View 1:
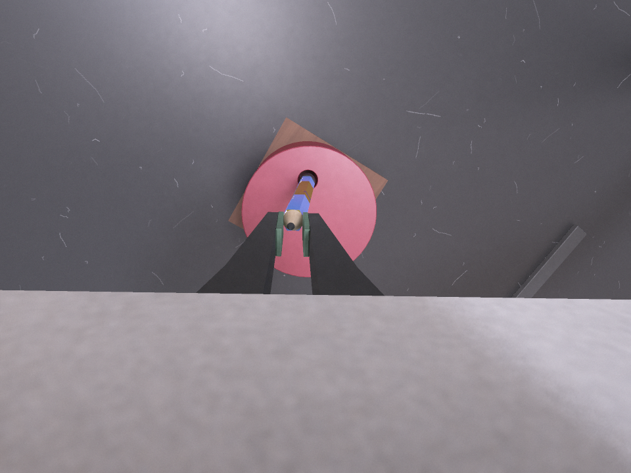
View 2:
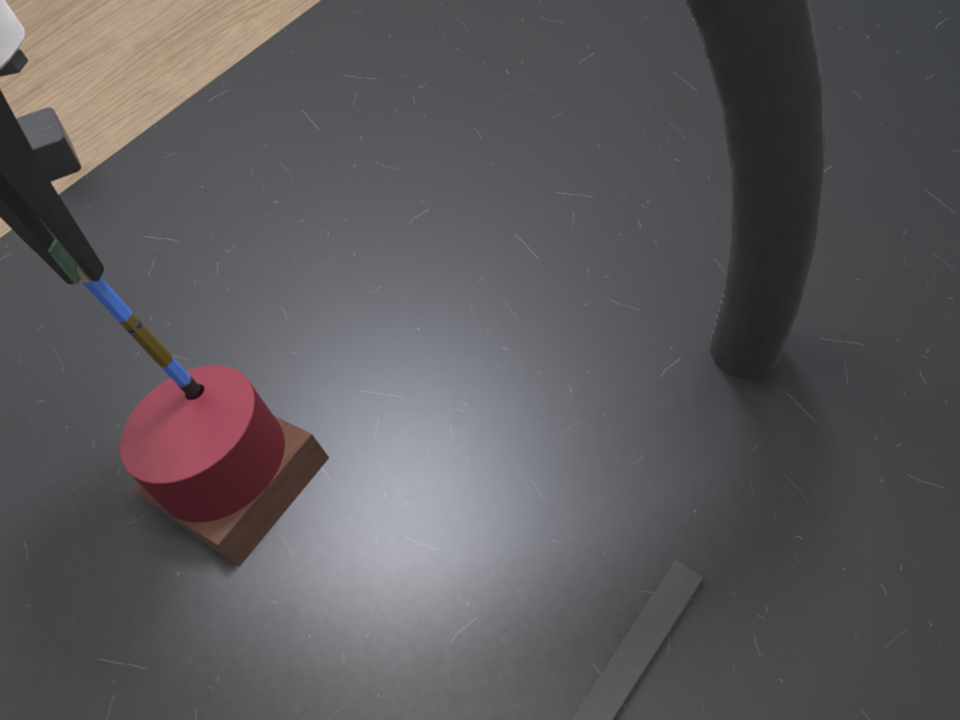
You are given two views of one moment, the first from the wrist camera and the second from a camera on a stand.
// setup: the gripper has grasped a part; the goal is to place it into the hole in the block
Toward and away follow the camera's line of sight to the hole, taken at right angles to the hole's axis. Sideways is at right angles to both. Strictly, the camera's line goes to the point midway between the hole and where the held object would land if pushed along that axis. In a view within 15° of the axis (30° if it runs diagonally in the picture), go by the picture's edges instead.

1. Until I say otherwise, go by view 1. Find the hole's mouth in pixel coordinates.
(307, 180)
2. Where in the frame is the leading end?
(307, 180)
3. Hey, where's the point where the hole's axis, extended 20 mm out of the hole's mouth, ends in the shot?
(308, 185)
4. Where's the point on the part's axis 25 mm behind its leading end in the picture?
(305, 187)
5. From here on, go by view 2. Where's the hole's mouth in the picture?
(194, 391)
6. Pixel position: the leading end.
(194, 391)
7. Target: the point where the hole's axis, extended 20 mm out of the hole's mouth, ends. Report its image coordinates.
(178, 370)
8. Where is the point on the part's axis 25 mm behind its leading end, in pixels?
(170, 365)
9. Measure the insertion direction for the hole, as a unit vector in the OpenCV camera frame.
[0.25, 0.64, 0.73]
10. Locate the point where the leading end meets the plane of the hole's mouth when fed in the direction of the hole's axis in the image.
(194, 392)
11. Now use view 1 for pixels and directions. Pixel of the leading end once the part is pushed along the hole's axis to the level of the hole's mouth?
(307, 180)
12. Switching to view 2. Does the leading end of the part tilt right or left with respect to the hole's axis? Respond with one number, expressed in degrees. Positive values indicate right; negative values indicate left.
3.3
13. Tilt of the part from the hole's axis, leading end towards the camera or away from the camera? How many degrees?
3.6 degrees towards
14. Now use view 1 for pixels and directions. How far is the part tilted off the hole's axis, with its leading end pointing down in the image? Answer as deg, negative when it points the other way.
0.4
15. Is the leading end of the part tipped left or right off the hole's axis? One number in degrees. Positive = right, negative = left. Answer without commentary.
4.8
